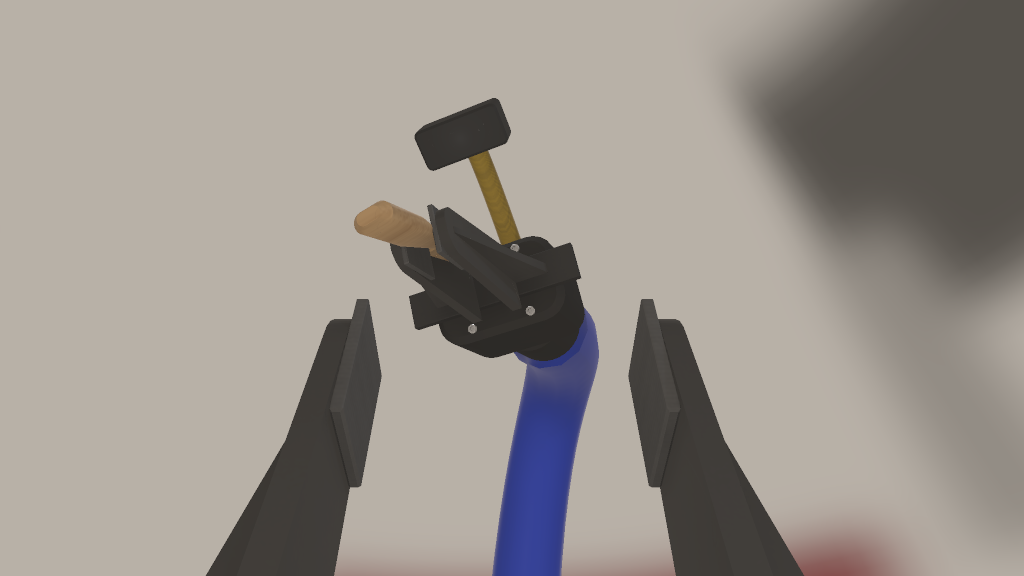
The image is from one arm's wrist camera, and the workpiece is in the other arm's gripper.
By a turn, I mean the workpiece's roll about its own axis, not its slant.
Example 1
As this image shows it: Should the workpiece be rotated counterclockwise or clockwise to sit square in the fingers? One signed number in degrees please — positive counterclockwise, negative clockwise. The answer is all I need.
-11
